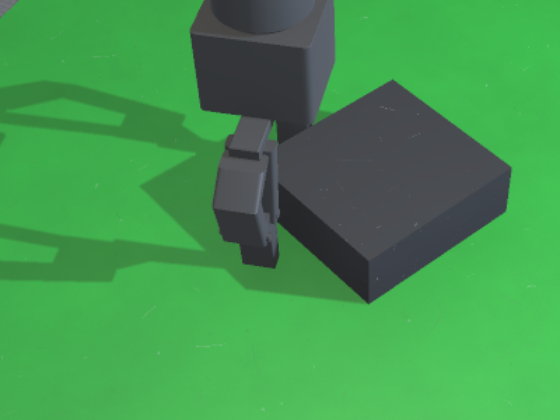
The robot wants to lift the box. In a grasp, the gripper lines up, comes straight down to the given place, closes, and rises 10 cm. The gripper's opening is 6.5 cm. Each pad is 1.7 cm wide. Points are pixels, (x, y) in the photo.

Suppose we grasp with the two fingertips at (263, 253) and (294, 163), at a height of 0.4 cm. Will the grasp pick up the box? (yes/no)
no
